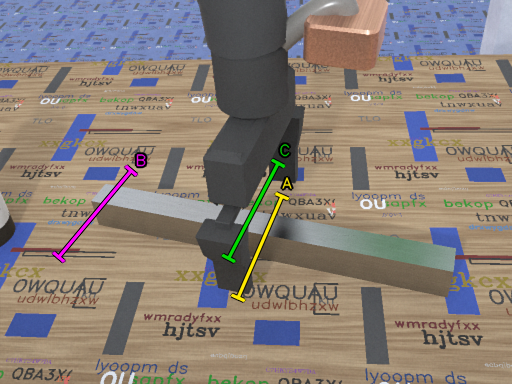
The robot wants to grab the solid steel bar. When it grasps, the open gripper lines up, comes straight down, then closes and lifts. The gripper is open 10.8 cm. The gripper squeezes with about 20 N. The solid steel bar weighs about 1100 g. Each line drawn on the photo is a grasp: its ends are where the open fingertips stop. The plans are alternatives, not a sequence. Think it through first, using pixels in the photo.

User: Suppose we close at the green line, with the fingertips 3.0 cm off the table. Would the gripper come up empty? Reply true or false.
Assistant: Open fingertips: (228, 258) and (278, 163)
Way in: clear.
Between the pads: nothing. They close 0.5 cm short of it.
Answer: true

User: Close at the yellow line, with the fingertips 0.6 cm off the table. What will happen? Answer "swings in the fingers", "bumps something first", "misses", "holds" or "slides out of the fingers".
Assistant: Open fingertips: (238, 297) and (282, 196)
Way in: clear.
The fingers overlap it by 1.9 cm from their tips.
Width at the pads: 2.1 cm
Once gripped, the pads press on it head-on.
Weight: about 1100 g
Center of mass: (260, 235), 0.1 cm horizontally from the middle of where it's gripped
The pads can hold that.
Answer: holds
